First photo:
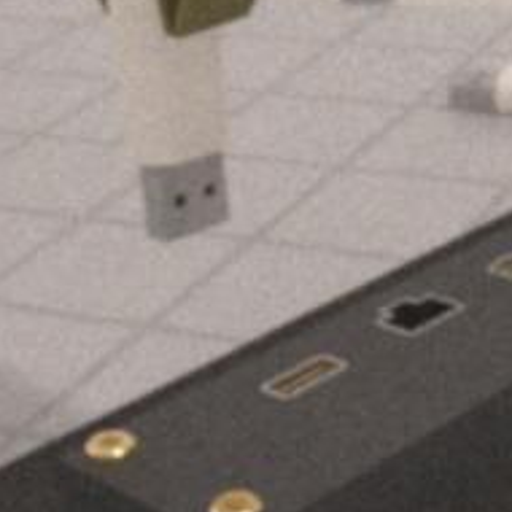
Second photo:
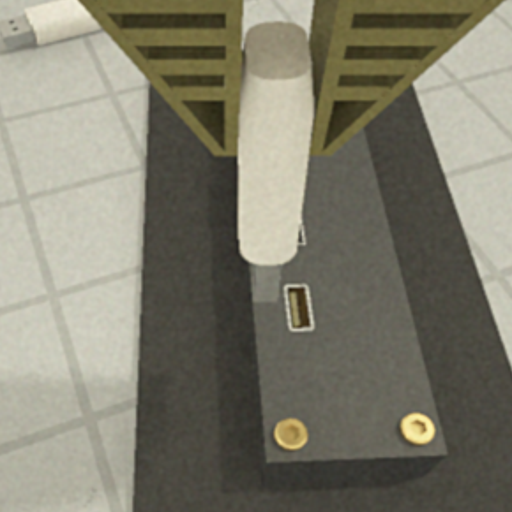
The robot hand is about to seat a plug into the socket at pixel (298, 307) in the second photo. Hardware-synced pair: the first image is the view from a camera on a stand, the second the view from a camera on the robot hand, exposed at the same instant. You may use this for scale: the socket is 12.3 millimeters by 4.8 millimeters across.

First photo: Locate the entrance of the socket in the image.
x=304, y=376
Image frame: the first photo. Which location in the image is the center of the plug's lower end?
x=189, y=229
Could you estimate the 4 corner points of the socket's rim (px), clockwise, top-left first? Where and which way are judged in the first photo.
x=264, y=387, x=322, y=356, x=344, y=365, x=285, y=397
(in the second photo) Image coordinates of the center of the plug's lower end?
x=264, y=277
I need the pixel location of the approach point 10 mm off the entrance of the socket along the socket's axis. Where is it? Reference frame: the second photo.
x=304, y=281
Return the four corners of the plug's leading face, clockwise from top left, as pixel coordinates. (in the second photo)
x=251, y=253, x=275, y=252, x=278, y=302, x=253, y=302
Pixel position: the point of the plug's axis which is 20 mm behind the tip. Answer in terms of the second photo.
x=269, y=196
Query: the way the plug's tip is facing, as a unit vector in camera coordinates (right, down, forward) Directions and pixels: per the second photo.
[0.03, 0.52, 0.85]
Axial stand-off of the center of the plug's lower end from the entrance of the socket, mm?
25 mm
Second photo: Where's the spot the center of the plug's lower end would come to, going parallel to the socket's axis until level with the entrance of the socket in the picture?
x=257, y=344
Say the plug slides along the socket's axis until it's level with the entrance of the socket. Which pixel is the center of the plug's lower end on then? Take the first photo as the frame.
x=208, y=381
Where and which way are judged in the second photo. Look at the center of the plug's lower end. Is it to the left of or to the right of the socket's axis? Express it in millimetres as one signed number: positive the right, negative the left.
-8
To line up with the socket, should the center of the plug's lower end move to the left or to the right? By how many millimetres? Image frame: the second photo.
Right, 8 mm
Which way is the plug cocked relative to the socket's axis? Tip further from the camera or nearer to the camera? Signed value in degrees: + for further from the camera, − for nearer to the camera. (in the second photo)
-1
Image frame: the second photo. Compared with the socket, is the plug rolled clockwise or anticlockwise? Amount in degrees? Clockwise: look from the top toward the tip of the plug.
Clockwise, 2°
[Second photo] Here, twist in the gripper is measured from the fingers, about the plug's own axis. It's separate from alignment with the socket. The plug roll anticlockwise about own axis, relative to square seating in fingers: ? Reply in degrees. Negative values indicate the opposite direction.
0
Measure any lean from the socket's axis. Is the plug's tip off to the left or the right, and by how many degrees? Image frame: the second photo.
The right, 2°
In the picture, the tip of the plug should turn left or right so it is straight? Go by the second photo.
left
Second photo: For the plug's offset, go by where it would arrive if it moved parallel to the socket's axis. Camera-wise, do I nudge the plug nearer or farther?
farther
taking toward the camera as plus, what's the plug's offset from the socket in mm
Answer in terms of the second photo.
+12 mm
